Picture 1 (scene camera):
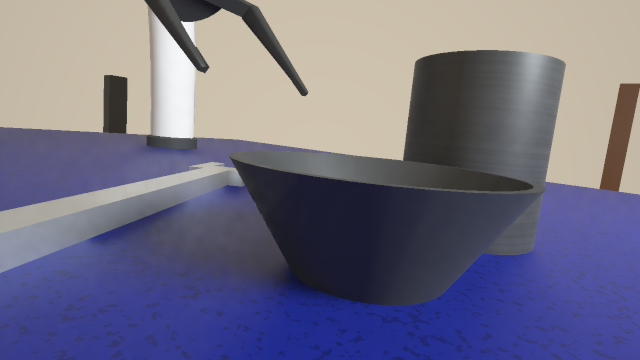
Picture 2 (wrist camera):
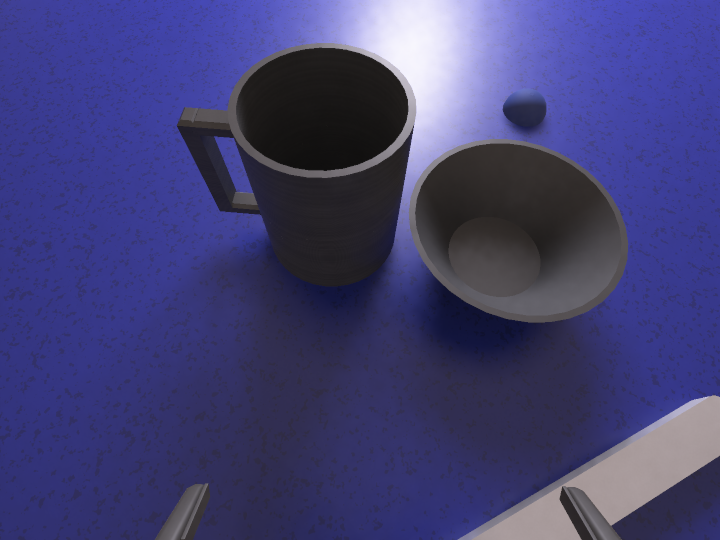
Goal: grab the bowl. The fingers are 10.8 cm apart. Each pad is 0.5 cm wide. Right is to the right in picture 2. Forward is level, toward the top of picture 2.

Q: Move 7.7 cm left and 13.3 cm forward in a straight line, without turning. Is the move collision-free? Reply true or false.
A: false
